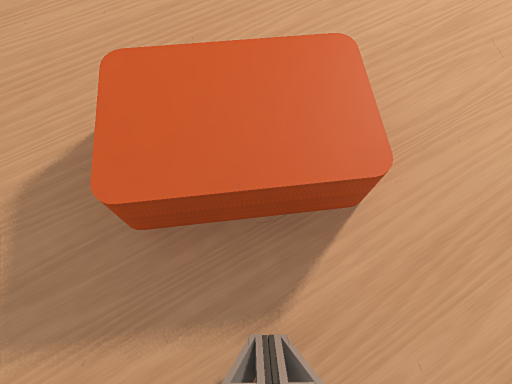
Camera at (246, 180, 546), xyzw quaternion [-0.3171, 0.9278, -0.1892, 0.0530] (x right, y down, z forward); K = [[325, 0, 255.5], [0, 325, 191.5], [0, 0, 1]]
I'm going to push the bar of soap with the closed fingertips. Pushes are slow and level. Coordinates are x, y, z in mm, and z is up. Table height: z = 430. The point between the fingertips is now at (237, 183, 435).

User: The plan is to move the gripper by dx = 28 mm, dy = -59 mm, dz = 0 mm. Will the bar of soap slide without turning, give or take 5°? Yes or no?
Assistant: No

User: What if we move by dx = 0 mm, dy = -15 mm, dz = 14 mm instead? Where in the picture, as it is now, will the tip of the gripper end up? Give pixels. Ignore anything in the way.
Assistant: (301, 312)

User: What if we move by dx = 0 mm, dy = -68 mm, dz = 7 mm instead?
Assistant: (383, 185)

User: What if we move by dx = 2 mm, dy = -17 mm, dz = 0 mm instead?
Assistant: (294, 303)
